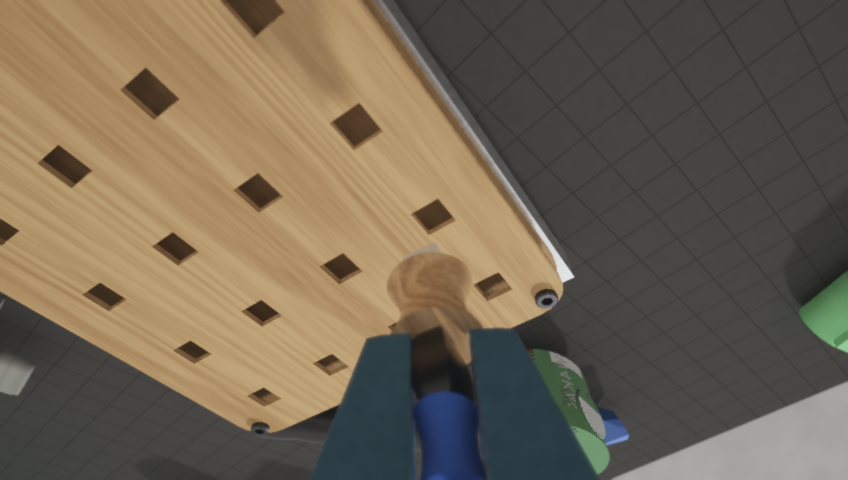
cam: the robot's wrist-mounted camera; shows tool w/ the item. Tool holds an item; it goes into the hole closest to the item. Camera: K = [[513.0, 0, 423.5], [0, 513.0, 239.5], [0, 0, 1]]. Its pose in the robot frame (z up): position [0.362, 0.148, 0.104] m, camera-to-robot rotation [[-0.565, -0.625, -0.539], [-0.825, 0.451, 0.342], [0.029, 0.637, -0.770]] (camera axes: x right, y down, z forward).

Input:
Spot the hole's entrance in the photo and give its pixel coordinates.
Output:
(433, 217)

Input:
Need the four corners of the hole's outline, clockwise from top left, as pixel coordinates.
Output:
(410, 214), (438, 198), (456, 220), (428, 235)

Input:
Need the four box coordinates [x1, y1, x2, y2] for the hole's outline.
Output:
[410, 198, 456, 235]

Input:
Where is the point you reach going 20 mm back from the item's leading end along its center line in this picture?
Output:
(437, 346)

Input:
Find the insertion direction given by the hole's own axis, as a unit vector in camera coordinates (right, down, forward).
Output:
[-0.03, -0.64, 0.77]

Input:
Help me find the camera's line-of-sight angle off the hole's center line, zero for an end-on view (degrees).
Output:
37

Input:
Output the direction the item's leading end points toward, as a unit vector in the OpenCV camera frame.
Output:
[-0.08, -0.61, 0.79]

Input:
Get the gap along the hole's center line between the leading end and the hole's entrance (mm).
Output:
16

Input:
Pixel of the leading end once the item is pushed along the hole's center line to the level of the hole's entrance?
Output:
(424, 207)

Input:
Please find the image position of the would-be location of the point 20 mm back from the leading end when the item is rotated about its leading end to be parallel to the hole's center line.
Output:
(431, 348)

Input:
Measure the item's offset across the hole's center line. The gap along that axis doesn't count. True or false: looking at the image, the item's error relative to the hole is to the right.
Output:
False

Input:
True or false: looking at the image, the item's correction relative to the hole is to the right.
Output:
True

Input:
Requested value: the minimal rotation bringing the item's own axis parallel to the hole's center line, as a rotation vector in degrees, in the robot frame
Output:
[-3, 0, 0]

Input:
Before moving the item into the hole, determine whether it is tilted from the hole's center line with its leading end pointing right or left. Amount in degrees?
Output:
3° left

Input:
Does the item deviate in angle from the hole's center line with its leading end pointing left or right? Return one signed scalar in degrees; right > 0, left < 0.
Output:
-3

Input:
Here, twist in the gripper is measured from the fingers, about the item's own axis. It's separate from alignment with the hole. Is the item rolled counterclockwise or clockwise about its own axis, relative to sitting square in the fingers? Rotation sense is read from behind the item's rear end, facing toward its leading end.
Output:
counterclockwise

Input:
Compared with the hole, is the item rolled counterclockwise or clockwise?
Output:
clockwise

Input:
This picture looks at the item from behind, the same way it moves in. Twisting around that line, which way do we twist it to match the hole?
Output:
Counterclockwise.

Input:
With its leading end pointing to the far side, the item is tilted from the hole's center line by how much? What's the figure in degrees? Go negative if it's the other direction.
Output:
2

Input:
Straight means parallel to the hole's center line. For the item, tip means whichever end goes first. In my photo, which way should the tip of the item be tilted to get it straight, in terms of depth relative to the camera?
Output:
Toward the camera

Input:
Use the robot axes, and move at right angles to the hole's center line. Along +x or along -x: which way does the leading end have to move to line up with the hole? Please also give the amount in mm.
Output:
3 mm -x

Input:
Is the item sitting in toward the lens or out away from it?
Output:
in

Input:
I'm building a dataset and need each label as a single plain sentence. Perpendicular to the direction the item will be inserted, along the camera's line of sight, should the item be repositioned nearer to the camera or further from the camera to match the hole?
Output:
It should be repositioned further from the camera.

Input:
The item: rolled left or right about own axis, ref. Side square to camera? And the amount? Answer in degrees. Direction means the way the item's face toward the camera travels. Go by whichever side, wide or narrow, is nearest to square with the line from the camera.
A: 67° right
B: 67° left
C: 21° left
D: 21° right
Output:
C
